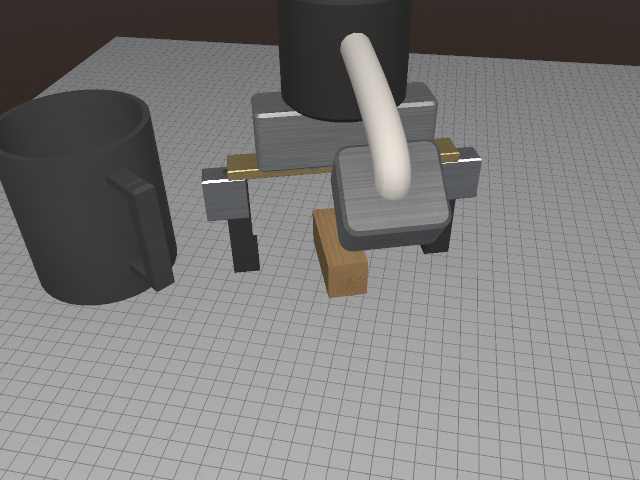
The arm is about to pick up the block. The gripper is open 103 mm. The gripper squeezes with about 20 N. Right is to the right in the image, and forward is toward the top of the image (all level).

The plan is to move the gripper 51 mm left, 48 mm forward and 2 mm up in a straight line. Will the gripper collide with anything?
Yes
